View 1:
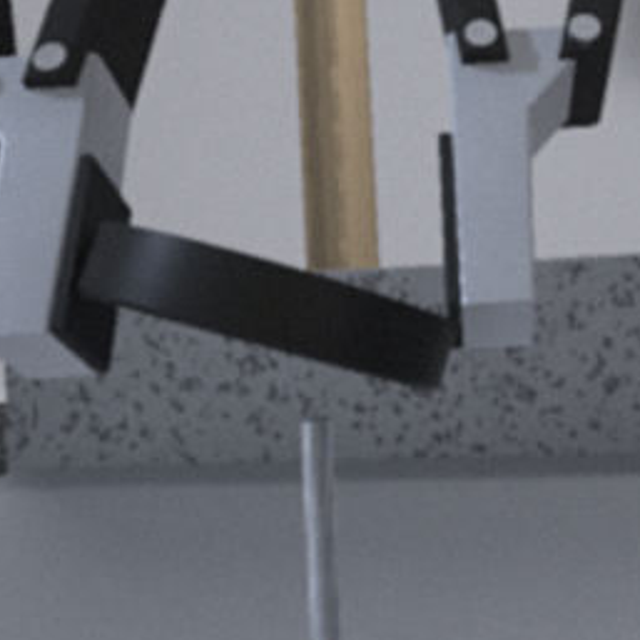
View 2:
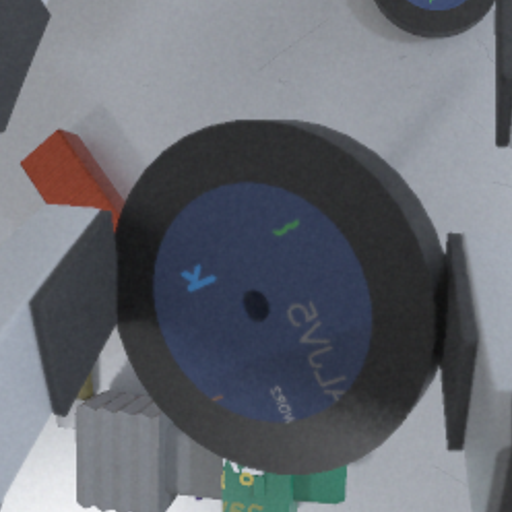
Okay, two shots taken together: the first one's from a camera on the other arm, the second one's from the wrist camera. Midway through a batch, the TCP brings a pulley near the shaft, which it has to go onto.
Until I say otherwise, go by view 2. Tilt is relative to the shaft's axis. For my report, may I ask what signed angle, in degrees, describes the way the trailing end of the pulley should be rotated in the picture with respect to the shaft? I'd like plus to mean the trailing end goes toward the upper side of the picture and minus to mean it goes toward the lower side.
+9°
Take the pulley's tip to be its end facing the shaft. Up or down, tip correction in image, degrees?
Down 9°
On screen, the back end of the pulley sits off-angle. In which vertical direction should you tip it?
Up
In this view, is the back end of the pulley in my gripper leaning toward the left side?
Yes
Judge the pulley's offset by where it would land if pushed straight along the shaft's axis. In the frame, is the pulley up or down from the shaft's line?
It's down from the line in the frame.
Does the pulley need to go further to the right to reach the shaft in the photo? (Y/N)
N
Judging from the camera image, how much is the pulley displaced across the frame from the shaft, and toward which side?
6.7 mm toward the right
